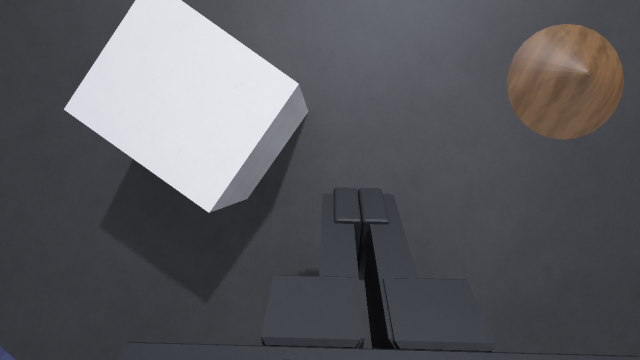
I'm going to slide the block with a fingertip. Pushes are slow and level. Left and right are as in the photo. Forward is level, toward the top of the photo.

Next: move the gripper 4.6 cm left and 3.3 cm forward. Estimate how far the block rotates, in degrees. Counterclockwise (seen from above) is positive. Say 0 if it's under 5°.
0

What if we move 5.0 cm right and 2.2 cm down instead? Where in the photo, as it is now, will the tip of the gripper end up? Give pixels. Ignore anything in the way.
(469, 210)

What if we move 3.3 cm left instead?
(264, 217)

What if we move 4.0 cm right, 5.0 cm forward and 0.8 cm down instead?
(459, 82)

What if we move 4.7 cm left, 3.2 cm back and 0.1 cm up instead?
(226, 305)

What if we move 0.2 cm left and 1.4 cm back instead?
(349, 256)

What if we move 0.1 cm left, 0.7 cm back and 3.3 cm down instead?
(347, 220)
